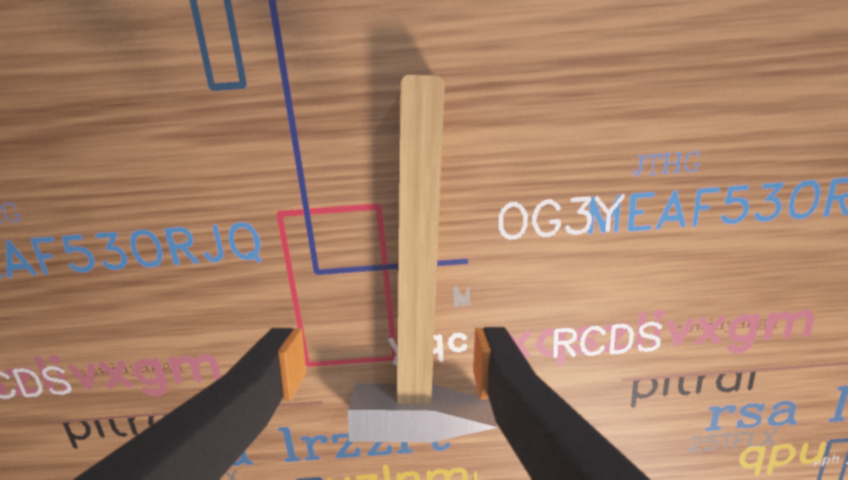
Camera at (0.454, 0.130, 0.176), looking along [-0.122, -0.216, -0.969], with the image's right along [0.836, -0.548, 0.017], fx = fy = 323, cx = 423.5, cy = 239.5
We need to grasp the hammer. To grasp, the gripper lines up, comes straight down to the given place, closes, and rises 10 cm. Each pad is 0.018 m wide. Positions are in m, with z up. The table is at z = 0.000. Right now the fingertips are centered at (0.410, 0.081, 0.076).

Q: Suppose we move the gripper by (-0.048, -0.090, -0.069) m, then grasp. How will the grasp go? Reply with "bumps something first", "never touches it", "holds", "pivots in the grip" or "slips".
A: bumps something first

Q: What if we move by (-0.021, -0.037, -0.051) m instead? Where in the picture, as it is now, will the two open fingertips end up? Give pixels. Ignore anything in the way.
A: (349, 365) and (459, 364)

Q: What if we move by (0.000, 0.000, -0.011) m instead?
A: (313, 333) and (467, 333)

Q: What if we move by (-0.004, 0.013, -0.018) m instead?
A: (290, 305) and (440, 305)

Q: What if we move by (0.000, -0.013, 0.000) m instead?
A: (327, 377) and (492, 376)

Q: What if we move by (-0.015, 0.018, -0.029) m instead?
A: (272, 297) and (410, 297)

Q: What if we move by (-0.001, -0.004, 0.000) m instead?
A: (308, 361) and (476, 360)

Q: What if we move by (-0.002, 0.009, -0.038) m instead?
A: (318, 289) and (447, 289)

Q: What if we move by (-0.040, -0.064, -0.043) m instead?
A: (347, 427) and (457, 426)
